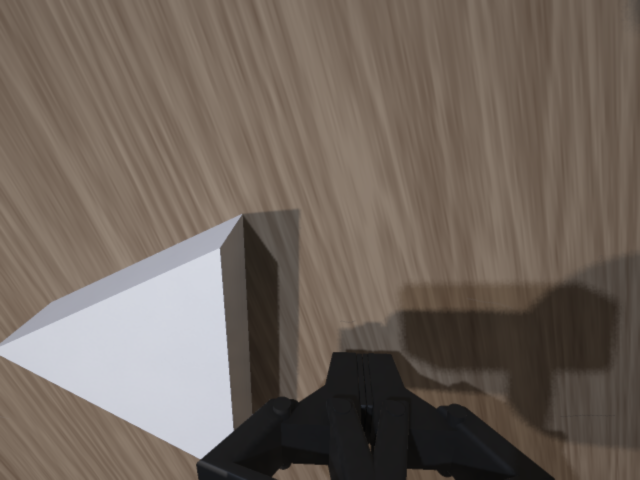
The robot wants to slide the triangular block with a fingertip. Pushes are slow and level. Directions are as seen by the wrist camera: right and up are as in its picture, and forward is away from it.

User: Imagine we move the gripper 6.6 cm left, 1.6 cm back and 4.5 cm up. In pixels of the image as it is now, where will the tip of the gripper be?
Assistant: [125, 227]

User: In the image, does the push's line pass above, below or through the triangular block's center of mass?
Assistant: Above it

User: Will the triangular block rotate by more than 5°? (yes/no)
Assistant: yes

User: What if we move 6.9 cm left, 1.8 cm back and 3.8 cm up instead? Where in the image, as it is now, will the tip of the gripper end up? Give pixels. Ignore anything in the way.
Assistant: [111, 250]

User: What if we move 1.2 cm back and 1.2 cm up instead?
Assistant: [365, 341]

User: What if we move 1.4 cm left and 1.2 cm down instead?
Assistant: [314, 409]

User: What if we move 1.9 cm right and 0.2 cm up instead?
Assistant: [421, 364]

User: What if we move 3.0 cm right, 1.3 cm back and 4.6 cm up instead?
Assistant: [470, 223]
